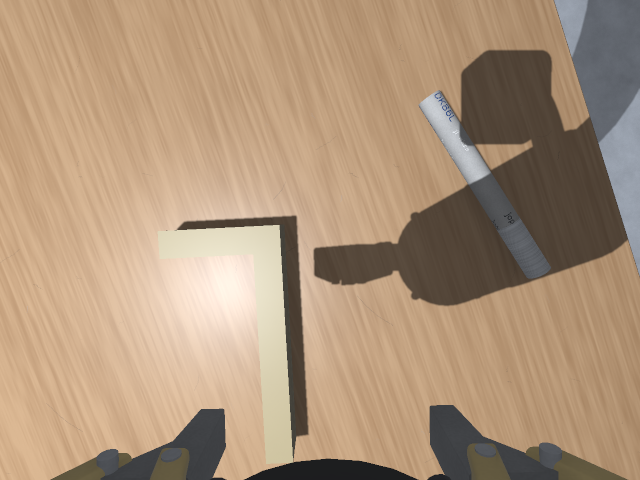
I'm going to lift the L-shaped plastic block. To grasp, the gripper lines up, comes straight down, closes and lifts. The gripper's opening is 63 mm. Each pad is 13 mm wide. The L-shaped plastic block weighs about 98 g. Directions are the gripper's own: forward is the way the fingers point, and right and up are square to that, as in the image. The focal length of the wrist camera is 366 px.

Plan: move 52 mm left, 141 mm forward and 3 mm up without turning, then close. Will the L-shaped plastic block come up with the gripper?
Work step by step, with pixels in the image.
Open fingertips: (204, 310) and (295, 308)
Their height above the table: 8 mm
Way in: clear.
The fingers overlap it by 21 mm from their tips.
Width at the pads: 17 mm
Once gripped, the pads press on it head-on.
Weight: about 98 g
Center of mass: (258, 312), 10 mm horizontally from the middle of where it's gripped
The pads can hold that.
Answer: Yes.

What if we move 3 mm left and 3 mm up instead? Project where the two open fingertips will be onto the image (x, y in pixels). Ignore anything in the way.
(215, 420) and (420, 417)

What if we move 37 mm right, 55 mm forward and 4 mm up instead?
(338, 351) and (476, 348)

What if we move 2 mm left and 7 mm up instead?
(216, 405) and (421, 402)
